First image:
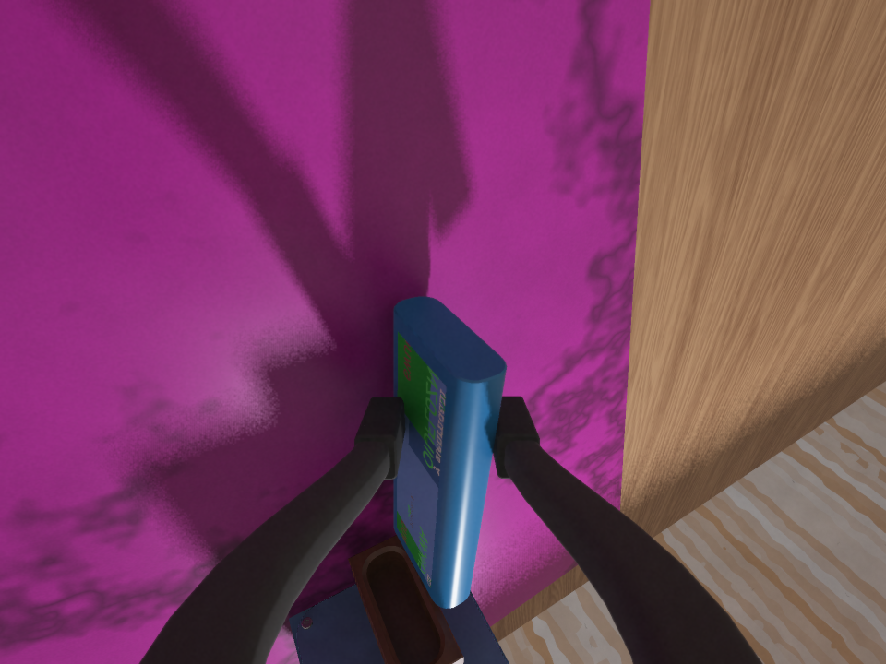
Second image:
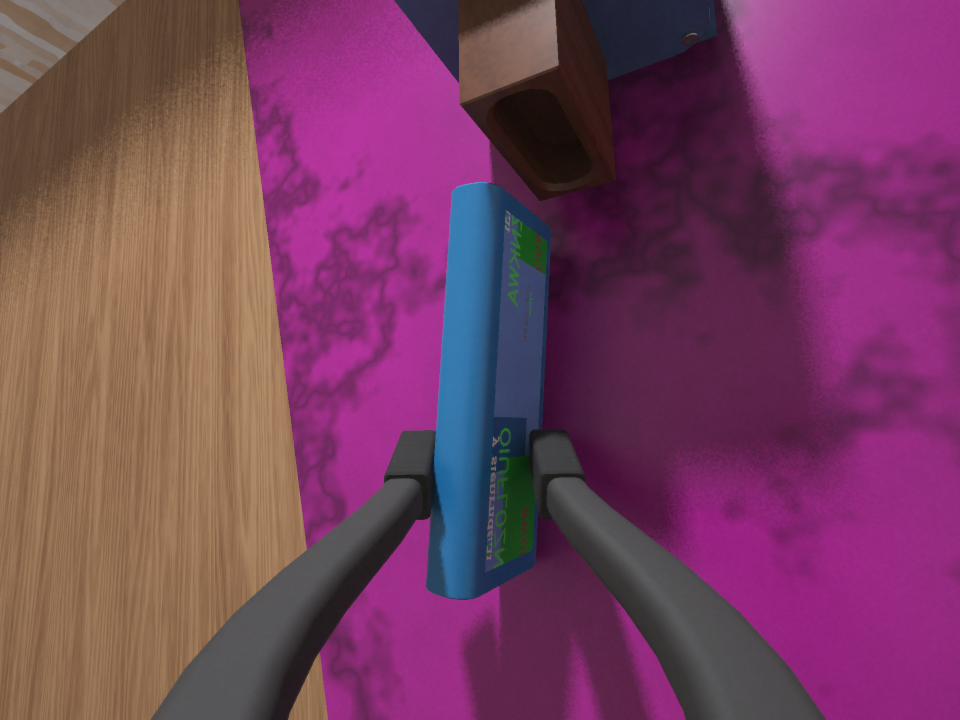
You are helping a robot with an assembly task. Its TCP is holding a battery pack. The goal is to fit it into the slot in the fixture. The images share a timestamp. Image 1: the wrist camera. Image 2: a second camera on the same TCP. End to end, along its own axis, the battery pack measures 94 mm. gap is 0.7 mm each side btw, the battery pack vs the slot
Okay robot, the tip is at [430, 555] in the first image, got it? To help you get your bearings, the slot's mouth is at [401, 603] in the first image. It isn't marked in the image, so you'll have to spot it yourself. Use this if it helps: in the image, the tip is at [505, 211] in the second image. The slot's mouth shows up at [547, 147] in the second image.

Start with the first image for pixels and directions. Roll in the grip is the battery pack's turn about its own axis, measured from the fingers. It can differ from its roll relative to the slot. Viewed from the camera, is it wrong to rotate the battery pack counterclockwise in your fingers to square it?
Yes

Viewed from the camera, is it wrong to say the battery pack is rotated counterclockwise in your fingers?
No

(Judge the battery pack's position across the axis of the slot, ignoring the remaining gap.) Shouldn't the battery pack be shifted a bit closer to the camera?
Yes

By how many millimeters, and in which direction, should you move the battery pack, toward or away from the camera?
10 mm toward the camera

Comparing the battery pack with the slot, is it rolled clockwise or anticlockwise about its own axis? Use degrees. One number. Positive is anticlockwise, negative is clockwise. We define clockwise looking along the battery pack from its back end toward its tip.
+3

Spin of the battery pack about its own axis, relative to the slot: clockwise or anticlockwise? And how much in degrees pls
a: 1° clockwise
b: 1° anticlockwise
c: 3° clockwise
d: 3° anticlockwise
d

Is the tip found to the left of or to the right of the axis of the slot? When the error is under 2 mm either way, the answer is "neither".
Right

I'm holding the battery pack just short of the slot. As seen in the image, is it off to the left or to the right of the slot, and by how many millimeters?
To the right, 12 mm

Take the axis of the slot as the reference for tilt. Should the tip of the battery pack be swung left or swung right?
It should be swung right.

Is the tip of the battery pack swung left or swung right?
It's swung left.

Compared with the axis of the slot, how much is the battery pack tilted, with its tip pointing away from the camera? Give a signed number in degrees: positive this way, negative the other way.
-6
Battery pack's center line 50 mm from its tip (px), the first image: [437, 457]
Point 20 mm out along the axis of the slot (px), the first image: [396, 579]
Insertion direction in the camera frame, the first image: [0.02, 0.76, 0.65]
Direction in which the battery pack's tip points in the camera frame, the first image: [-0.06, 0.83, 0.55]
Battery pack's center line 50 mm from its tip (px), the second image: [495, 399]
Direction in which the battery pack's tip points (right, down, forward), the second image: [0.06, -0.99, 0.09]
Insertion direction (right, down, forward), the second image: [-0.02, -0.98, 0.21]
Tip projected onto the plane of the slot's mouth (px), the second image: [504, 175]
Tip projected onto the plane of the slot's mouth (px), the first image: [431, 569]
